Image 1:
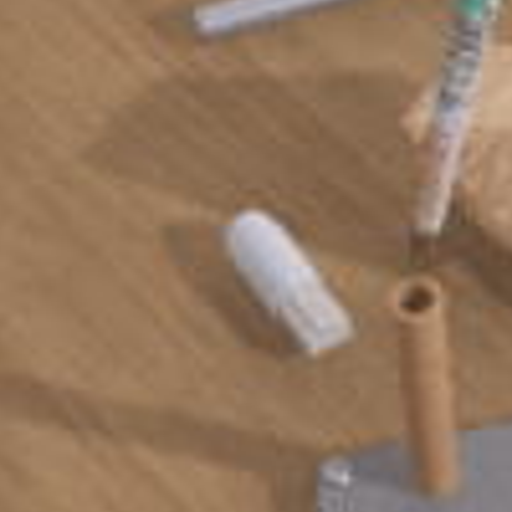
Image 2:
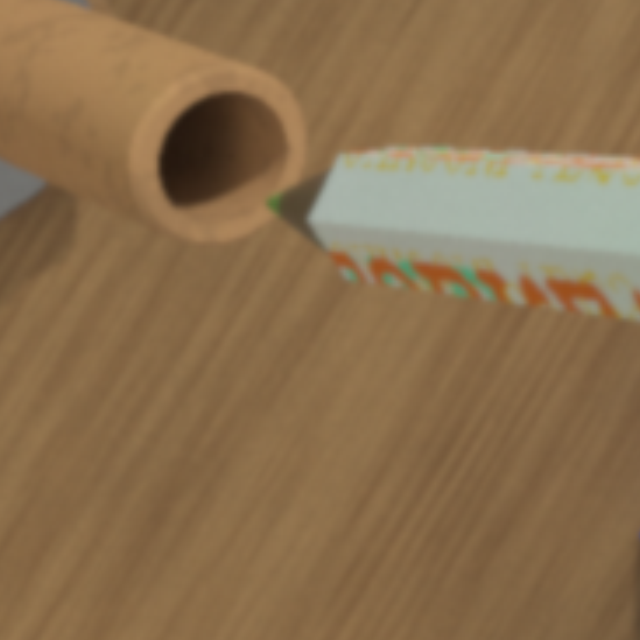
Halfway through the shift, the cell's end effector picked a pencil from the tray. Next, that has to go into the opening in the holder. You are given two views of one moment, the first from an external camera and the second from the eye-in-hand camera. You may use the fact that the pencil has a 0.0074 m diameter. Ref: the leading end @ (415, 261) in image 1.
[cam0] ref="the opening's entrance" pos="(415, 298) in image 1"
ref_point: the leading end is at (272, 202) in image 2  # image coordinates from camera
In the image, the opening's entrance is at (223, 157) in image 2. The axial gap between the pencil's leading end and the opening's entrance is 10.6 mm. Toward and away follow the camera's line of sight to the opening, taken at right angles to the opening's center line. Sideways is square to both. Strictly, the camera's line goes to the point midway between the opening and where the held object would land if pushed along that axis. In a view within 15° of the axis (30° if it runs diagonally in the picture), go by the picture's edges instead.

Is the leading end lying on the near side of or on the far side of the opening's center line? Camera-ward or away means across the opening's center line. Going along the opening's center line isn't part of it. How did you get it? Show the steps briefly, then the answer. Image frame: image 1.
Image 1: leading end at (415, 261), opening at (415, 298)
Image 2: leading end at (272, 202), opening at (223, 157)
Let g be the gap along the axis, d the offset away from image 1's camera, and s the offset to the right in image 1
s ≈ 0.7 mm
In image 1 it looks 7.7 mm out along the axis: 0.55 g + 0.83 d = 7.7
In image 2 it looks 3.4 mm out along the axis: 0.48 g - 0.55 d - 0.69 s = 3.4
Solving: g = 10.6 mm, d = 2.2 mm
So: Far side

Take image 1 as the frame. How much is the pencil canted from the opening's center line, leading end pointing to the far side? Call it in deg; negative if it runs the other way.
0
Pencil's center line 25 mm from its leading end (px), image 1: (432, 187)
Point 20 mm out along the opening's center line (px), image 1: (410, 244)
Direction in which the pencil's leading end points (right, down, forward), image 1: [-0.19, 0.56, 0.81]
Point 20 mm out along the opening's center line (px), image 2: (396, 228)
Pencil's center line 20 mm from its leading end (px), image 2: (429, 217)
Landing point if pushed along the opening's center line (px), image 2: (185, 166)
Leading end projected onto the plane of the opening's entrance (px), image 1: (418, 289)

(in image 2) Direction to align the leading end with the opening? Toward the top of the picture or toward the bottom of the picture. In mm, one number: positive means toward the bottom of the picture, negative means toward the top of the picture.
-1.3

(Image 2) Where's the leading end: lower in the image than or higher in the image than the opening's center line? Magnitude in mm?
1.3 mm lower

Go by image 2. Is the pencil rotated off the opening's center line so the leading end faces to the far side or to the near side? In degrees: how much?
9° to the far side

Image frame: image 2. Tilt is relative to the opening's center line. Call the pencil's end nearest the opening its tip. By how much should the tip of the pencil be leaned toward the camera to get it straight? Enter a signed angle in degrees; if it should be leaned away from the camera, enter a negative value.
9°
